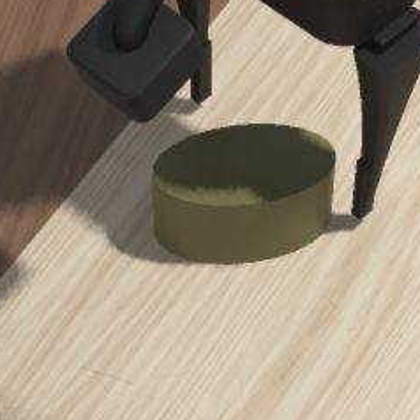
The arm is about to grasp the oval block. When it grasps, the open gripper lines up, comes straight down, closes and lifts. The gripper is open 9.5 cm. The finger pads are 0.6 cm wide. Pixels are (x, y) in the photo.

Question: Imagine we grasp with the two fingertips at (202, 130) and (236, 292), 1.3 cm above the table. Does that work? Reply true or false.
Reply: true
